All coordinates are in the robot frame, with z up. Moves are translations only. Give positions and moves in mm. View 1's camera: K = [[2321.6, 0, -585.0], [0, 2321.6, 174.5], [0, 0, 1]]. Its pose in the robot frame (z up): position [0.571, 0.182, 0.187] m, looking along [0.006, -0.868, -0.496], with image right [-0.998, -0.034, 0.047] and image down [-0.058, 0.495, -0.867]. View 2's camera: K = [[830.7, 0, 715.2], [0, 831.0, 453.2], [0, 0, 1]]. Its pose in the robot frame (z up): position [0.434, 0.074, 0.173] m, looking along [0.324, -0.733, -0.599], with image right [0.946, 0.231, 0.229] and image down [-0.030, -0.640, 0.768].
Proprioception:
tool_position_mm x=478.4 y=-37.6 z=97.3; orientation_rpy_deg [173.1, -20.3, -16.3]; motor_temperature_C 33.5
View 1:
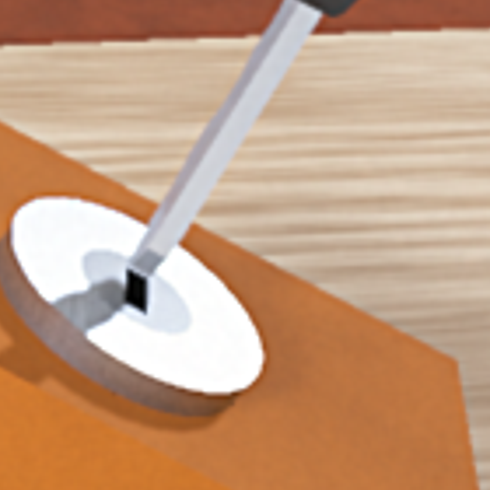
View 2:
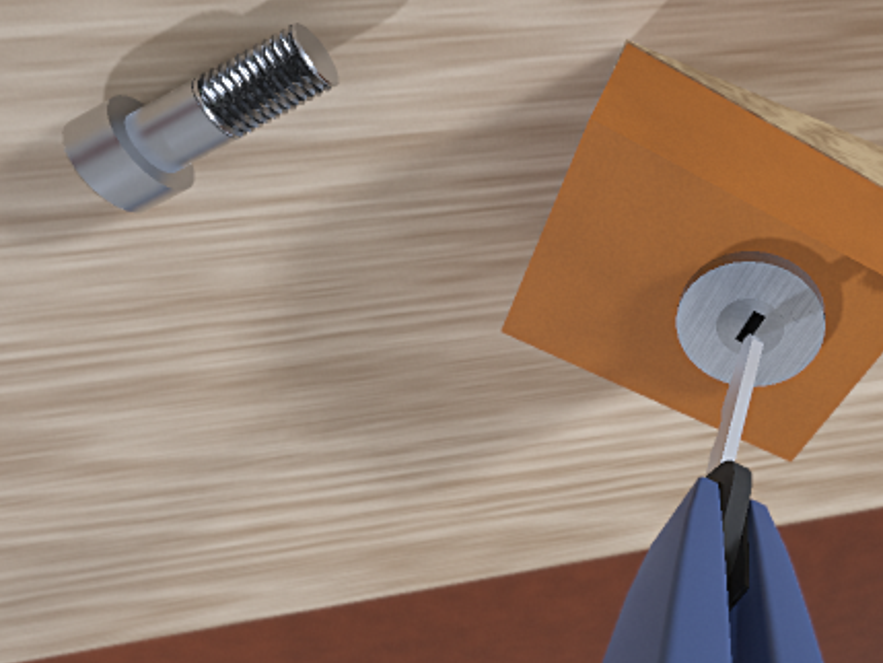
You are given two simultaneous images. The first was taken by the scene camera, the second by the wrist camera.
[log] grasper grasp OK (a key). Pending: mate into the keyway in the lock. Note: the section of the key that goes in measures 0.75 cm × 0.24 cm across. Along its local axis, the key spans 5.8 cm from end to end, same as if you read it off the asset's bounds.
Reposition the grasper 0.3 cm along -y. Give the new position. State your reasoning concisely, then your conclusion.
Now at x=478.4 y=-37.6 z=97.3
Move by x=0.0 y=-3.0 z=0.0
x: 478.4 + 0.0 = 478.4
y: -37.6 - 3.0 = -40.6
z: 97.3 + 0.0 = 97.3
So: x=478.4 y=-40.6 z=97.3
